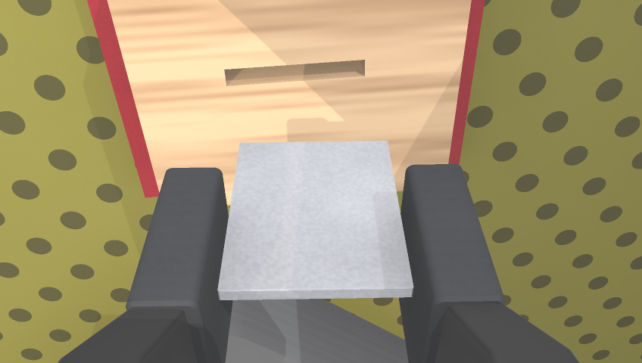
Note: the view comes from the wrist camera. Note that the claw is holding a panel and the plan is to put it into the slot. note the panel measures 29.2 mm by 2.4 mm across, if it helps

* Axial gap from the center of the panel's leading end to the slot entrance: 21 mm
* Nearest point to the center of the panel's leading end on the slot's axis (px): (301, 125)
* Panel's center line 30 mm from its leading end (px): (315, 257)
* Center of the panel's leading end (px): (313, 146)
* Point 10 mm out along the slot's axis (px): (298, 96)

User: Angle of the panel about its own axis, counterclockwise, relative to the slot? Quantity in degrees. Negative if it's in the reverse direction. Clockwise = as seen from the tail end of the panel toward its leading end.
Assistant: -1

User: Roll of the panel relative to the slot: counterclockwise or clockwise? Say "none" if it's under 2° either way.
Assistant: none
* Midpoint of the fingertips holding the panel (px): (314, 222)
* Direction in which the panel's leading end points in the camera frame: [-0.02, -0.64, 0.77]
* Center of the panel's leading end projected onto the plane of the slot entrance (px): (306, 92)

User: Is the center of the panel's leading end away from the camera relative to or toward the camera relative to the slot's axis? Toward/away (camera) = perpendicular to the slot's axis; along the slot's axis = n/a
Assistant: Away

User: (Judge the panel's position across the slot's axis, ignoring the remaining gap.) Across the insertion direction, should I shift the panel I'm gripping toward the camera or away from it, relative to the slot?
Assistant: I should shift it toward the camera.
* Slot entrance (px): (295, 72)
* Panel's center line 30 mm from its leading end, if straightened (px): (328, 256)

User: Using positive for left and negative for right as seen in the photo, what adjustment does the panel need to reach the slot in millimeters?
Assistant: +2 mm
